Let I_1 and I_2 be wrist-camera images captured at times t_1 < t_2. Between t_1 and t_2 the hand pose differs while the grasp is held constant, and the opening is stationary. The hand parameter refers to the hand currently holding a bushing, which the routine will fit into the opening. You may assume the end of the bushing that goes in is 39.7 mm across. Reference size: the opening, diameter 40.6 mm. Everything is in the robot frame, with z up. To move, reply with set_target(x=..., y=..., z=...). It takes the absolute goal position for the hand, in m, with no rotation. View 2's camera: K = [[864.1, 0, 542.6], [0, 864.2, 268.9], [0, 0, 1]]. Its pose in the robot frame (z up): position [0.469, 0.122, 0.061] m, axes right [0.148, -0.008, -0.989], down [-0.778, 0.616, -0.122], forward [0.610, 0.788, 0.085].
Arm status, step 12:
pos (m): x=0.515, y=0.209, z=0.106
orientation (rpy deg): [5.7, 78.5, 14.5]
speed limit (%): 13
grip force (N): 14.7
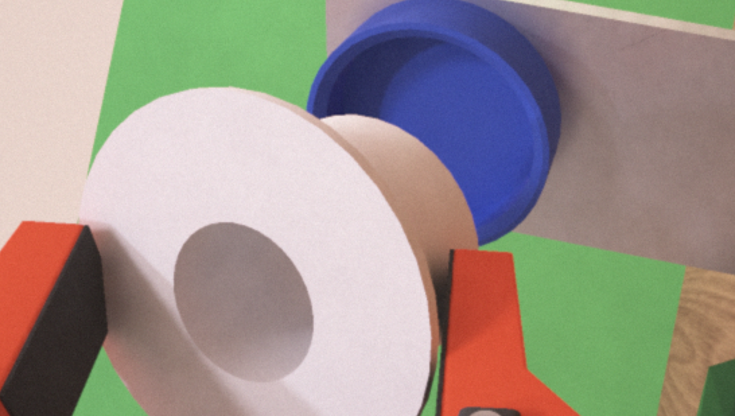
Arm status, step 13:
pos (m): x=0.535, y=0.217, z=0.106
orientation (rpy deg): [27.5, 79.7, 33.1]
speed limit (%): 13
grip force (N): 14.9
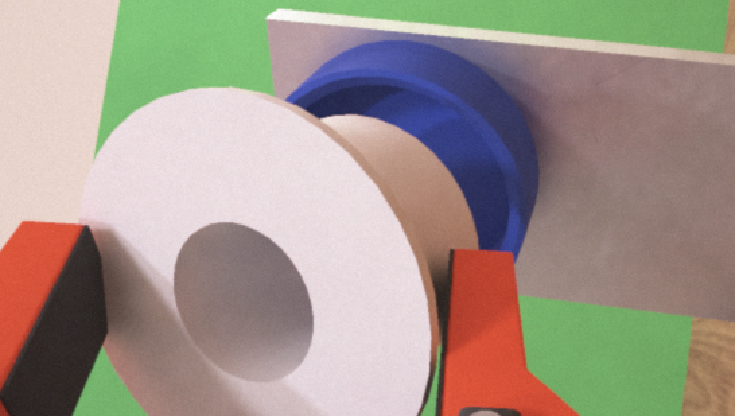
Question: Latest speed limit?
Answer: 13%
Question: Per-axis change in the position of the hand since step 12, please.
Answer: x=0.020, y=0.008, z=0.000
